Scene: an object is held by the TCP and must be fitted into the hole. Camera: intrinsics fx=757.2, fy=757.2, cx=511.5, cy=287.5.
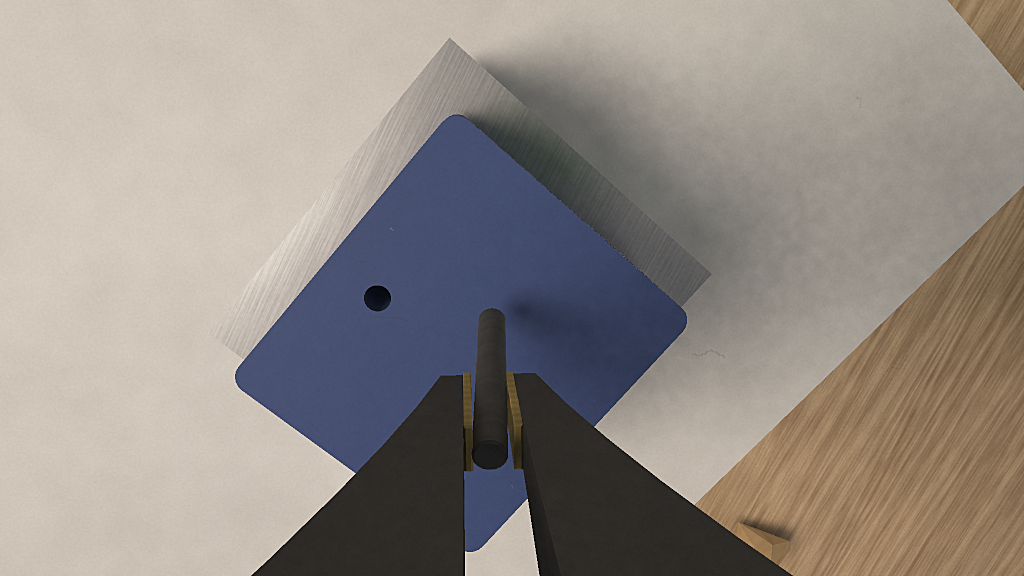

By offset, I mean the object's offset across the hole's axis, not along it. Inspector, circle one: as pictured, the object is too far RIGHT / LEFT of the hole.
Right
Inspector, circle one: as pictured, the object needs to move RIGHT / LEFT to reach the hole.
Left
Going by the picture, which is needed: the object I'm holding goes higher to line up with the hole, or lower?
higher
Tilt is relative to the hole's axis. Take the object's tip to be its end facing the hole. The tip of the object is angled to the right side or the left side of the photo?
It is angled to the right side.
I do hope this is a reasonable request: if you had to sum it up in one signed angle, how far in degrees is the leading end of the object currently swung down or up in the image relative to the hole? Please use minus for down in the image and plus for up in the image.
+10.7°
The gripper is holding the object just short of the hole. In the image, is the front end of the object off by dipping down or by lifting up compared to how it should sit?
up
